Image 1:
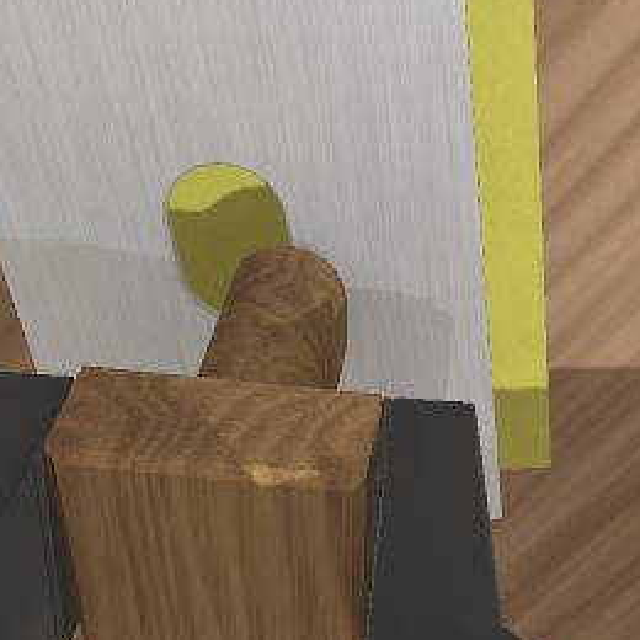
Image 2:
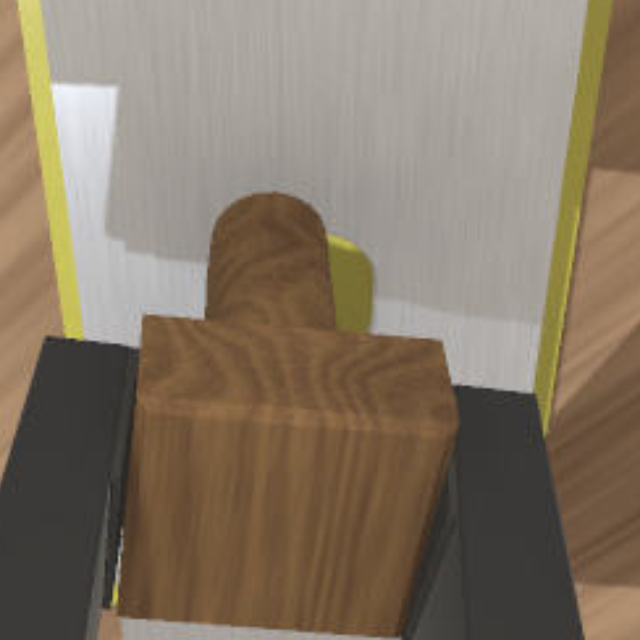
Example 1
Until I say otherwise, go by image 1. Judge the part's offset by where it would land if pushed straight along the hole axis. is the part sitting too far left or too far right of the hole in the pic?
too far right

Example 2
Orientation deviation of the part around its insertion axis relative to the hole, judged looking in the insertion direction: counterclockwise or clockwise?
clockwise

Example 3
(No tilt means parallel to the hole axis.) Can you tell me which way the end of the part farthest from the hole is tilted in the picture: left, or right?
Left

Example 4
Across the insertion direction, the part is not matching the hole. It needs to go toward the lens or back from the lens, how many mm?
Toward the lens, 5 mm.

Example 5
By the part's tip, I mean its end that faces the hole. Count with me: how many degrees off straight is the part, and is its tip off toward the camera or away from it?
4 degrees, toward the camera.

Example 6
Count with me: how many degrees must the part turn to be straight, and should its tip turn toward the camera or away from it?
4 degrees, away from the camera.

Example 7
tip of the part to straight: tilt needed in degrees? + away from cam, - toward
+4°
